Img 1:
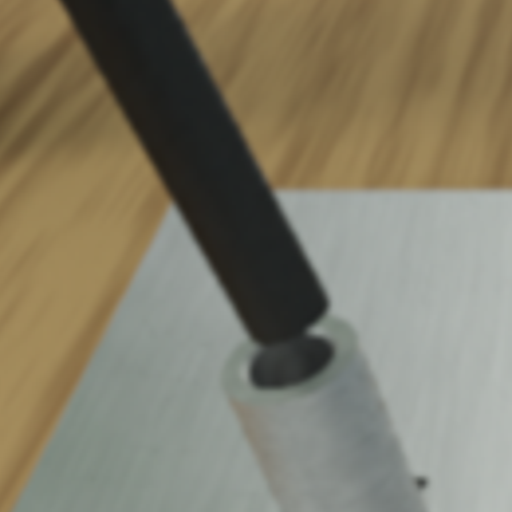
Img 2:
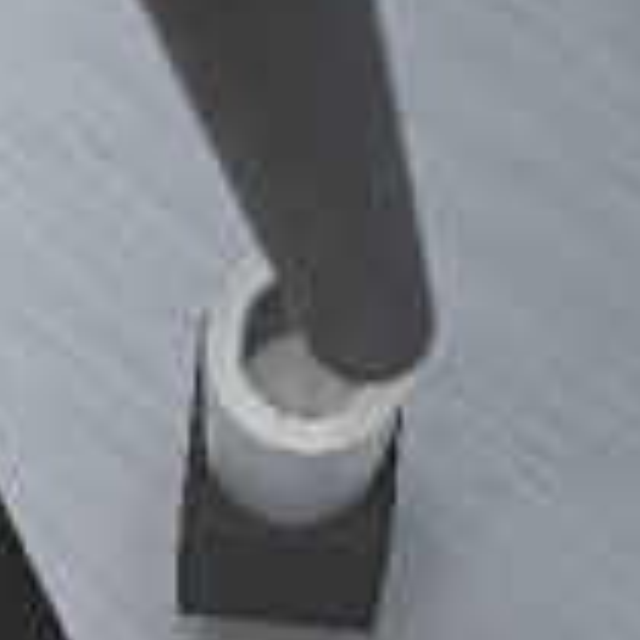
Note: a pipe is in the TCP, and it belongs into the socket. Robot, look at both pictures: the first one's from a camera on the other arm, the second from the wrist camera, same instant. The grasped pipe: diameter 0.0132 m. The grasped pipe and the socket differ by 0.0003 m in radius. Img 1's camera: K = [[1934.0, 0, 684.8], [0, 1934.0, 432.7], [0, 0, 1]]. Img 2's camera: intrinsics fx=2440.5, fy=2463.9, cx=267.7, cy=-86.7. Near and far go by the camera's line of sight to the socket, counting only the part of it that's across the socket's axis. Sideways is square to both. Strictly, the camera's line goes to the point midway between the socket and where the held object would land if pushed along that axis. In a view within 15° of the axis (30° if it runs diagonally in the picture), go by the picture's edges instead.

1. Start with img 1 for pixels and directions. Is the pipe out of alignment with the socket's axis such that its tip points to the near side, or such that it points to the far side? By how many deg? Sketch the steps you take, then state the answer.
If it were straight, the pipe would be seen about 58° from end-on
It's seen about 63° from end-on
Its tail end leans 63 - 58 = 5° to the far side, so its tip points to the near side
Final answer: 5 deg to the near side
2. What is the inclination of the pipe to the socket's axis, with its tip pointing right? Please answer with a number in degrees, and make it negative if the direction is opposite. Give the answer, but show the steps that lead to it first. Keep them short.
Tip at (289, 317)
30 mm back along its center line: (195, 144)
If it were straight, that would be at (216, 145)
The difference has a component of 19.2 px left
At about 7.4 px/mm, that's 19.2 / 7.4 = 2.6 mm
Its tail end leans asin(2.6 / 30) = 5° that way, so its tip points right
Final answer: 5
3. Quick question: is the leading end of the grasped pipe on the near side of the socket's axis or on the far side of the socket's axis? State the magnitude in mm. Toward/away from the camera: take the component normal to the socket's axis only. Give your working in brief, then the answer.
Img 1: tip at (289, 317), socket at (289, 358)
Img 2: tip at (369, 317), socket at (310, 343)
Let g be the gap along the axis, d the offset away from img 1's camera, and s the offset to the right in img 1
s ≈ 2.4 mm
In img 1 it looks 5.5 mm out along the axis: 0.84 g + 0.55 d = 5.5
In img 2 it looks 5.3 mm across the axis (right is positive): -0.98 d + 0.19 s = 5.3
Solving: g = 9.8 mm, d = -4.9 mm
Final answer: 4.9 mm to the near side
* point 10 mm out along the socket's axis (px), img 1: (266, 306)
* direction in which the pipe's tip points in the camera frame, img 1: [0.32, 0.76, 0.57]
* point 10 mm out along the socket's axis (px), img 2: (314, 321)
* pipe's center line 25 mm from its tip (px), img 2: (353, 267)
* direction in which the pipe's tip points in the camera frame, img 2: [0.10, 0.33, 0.94]
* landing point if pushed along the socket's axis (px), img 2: (364, 339)
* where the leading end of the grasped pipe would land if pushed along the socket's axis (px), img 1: (311, 369)
